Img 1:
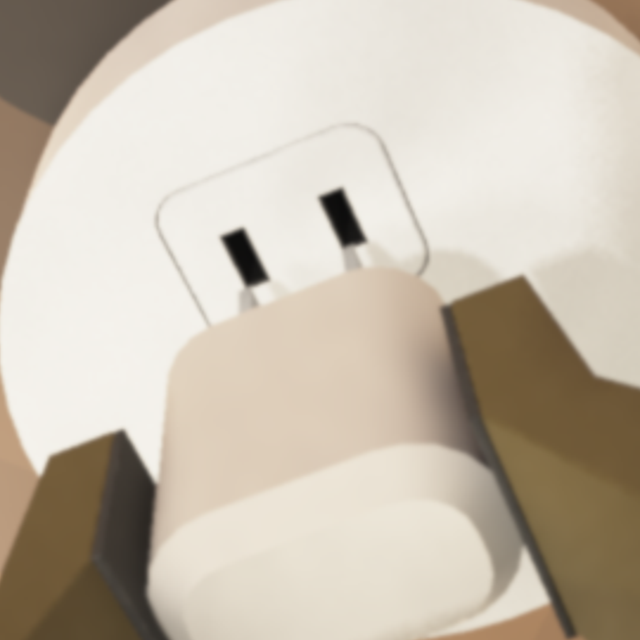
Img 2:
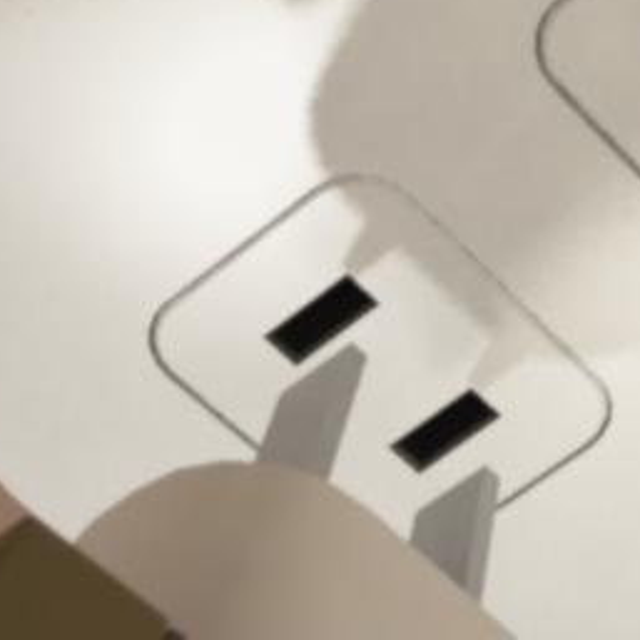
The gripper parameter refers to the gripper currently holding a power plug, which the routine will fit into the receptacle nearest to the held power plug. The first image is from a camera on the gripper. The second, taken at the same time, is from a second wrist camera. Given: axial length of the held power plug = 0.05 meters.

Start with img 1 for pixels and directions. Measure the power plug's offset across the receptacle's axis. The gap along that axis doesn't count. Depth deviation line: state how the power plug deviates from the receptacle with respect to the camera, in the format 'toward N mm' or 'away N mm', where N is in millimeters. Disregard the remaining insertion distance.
away 3 mm
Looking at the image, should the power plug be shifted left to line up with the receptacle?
Yes
